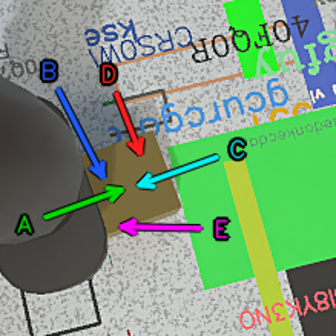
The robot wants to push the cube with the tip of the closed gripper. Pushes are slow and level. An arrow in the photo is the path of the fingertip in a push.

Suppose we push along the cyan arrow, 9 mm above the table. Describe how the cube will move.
It slides along with almost no turn.
